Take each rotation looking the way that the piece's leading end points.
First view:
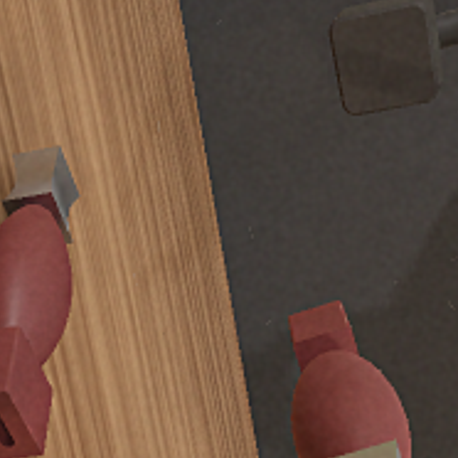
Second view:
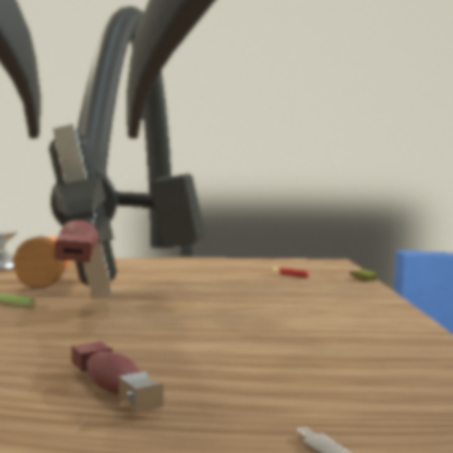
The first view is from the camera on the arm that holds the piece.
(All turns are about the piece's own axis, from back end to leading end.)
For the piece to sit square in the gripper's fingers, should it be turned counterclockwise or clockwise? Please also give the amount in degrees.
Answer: clockwise, 16.8°
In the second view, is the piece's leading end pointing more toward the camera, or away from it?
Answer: toward
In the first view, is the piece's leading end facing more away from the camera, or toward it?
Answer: away
